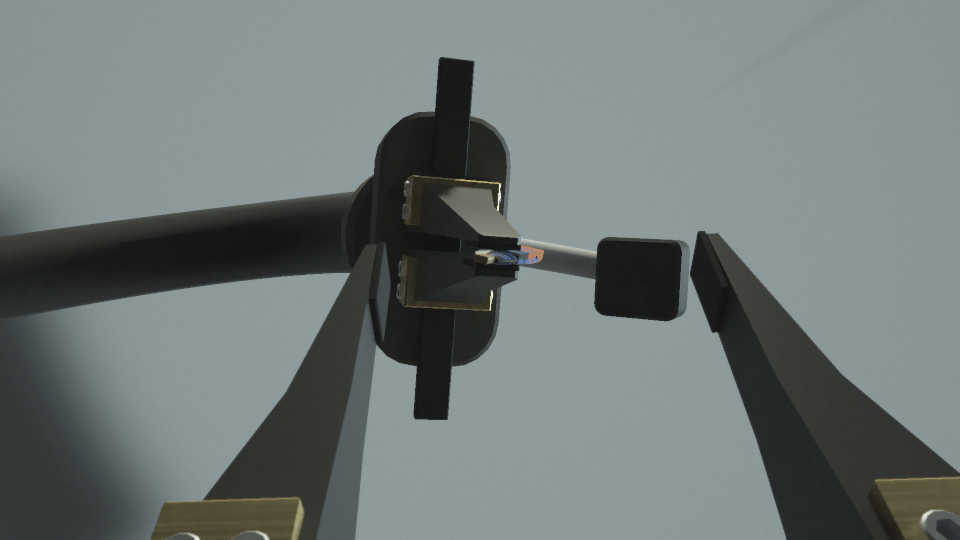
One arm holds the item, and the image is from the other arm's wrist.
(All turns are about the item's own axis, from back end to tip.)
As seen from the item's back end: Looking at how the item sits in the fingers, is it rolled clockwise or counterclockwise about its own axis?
counterclockwise
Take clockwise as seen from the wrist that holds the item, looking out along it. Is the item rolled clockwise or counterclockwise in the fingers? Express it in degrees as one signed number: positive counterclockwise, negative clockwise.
8
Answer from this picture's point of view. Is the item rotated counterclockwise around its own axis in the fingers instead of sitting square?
no
